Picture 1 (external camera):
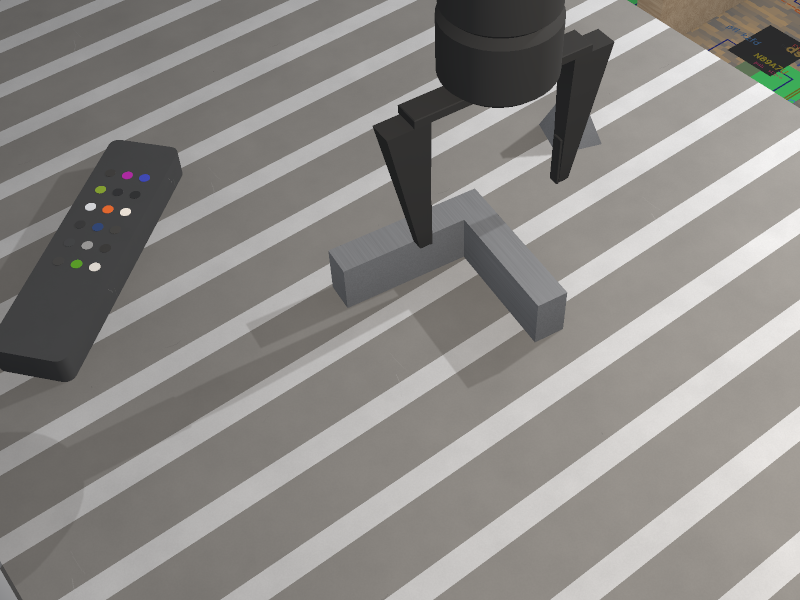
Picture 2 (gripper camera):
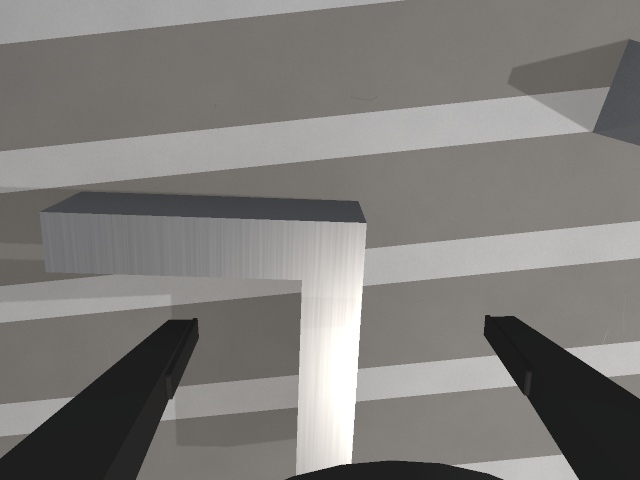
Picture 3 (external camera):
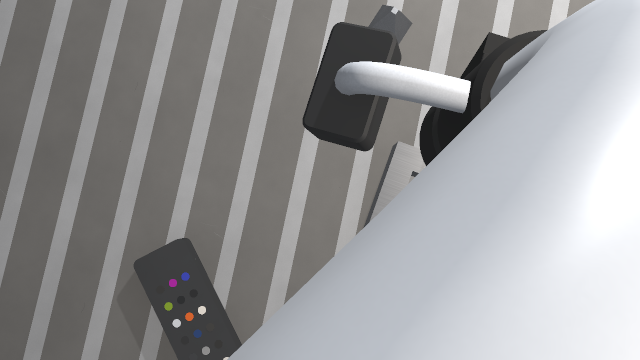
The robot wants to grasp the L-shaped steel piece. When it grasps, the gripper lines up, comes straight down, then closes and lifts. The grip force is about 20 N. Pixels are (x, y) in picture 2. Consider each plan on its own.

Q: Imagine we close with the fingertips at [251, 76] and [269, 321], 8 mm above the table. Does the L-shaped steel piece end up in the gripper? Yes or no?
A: Yes

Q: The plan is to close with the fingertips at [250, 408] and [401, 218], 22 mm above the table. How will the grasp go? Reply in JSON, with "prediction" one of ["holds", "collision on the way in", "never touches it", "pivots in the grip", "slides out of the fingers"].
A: {"prediction": "pivots in the grip"}

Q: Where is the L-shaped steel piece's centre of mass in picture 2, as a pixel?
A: [265, 294]

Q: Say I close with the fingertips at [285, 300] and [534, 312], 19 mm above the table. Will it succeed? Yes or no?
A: Yes

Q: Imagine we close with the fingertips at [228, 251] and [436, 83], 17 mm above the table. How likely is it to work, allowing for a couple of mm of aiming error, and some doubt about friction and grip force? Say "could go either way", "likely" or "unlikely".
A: unlikely

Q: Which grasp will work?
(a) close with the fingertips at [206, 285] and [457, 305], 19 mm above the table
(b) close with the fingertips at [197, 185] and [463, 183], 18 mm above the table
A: (a)

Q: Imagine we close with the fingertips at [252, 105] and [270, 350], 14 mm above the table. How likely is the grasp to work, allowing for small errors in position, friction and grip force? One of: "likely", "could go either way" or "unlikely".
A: likely

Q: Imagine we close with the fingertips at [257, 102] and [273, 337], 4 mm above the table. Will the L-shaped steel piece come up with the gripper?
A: Yes

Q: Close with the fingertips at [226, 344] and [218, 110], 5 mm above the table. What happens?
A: It's held firmly, and lifts cleanly.
